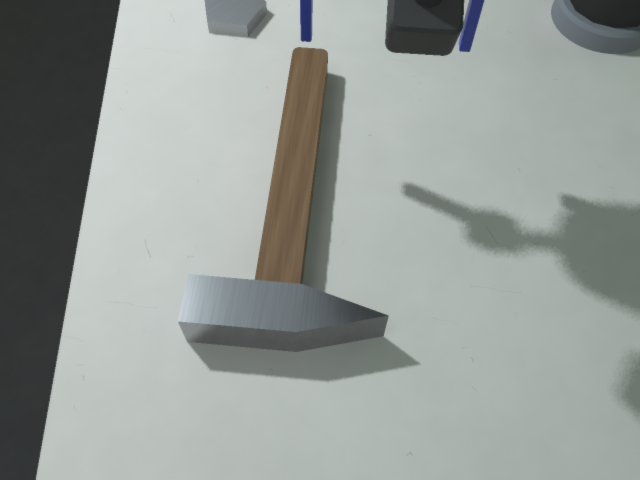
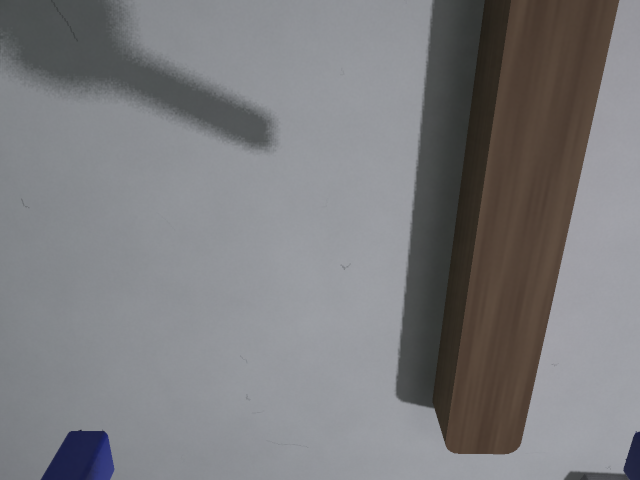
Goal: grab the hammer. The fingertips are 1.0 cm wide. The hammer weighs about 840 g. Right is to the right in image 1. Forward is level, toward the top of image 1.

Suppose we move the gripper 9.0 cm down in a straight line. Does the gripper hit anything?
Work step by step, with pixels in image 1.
Path of the gripper's tip: (384, 43) to (372, 138)
Height above the table: 10.3 cm to 1.3 cm
After 7.9 cm, a finger hits the hammer at (310, 121).
Answer: Yes.
